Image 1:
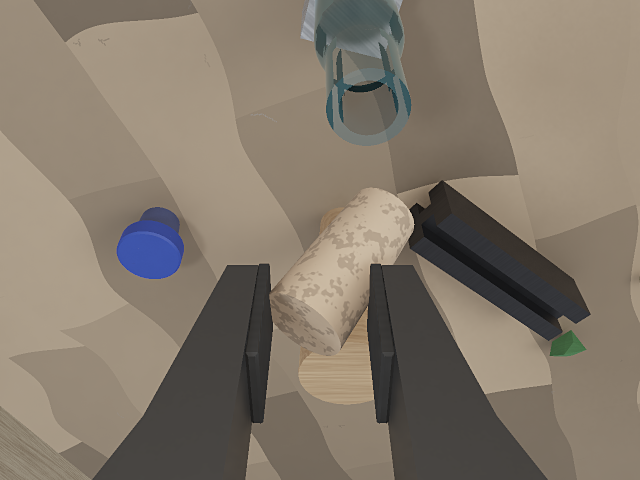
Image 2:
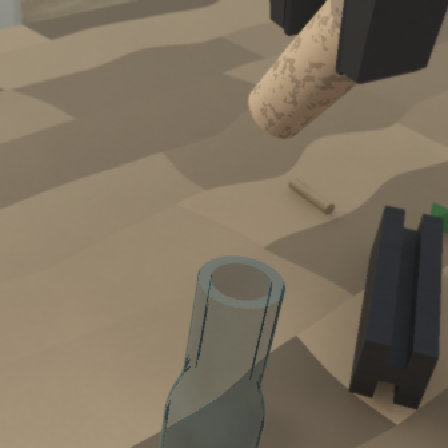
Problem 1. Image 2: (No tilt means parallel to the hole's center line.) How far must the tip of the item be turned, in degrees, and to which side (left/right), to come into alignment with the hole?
25.9 degrees, right
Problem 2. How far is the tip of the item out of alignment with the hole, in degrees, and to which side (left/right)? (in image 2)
25.9 degrees, left
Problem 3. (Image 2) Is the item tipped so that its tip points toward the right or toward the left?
Its tip points toward the left.
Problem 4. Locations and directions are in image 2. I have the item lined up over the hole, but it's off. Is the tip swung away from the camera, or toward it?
Away from the camera.
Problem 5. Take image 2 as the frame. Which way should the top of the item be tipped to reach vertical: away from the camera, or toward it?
away
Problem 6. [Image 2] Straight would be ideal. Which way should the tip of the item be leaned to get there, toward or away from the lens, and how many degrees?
Toward the lens, 22.6°
